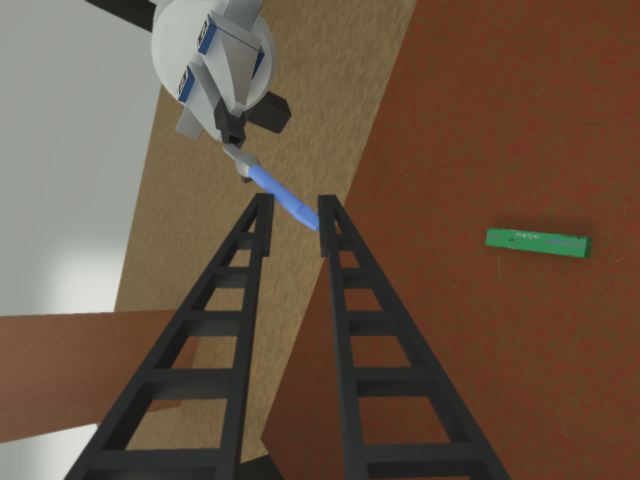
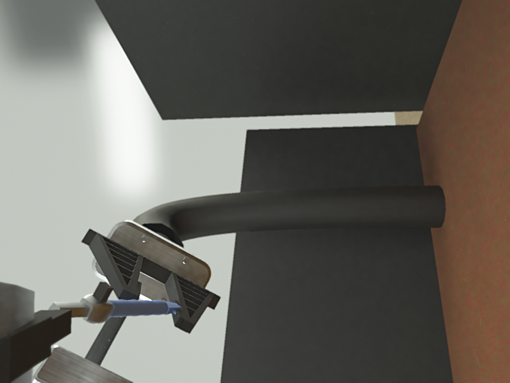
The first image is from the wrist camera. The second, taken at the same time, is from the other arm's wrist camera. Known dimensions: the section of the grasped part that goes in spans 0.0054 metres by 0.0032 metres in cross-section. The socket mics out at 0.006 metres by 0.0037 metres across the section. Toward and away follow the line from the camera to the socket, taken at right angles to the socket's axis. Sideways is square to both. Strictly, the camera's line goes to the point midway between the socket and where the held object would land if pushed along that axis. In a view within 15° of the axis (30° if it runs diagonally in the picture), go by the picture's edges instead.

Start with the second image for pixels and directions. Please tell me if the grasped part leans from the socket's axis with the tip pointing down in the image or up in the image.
Up

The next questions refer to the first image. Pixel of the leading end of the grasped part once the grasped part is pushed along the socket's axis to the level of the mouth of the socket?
[226, 142]

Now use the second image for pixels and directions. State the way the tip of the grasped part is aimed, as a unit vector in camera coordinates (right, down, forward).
[-0.40, -0.24, -0.88]

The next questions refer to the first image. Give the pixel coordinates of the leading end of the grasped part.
[227, 147]

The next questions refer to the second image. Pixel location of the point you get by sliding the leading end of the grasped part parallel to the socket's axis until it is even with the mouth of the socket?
[45, 313]

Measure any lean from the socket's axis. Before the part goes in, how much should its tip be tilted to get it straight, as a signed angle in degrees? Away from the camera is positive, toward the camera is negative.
-18°

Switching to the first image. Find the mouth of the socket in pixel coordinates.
[234, 140]

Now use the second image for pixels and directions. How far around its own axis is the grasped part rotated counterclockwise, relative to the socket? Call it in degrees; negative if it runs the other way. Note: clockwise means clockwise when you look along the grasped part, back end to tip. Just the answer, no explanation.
29

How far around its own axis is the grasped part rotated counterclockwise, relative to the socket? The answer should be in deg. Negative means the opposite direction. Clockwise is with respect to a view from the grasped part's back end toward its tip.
29

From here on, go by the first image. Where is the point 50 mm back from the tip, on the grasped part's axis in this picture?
[295, 206]

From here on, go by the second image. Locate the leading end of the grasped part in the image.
[54, 309]

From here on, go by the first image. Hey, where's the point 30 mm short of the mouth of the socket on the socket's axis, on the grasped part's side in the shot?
[242, 177]

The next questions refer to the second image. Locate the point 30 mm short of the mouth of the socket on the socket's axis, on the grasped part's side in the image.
[97, 300]

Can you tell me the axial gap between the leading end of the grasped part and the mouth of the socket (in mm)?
5.0 mm

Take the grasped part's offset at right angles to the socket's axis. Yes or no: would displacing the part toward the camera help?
Yes

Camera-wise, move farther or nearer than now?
Nearer

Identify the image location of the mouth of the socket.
[56, 321]

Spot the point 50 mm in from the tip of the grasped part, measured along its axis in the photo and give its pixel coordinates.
[157, 307]

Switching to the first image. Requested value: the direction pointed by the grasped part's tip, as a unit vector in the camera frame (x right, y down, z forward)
[-0.67, -0.59, 0.45]

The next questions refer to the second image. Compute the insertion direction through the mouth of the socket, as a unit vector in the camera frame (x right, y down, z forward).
[0.02, -0.06, -1.00]
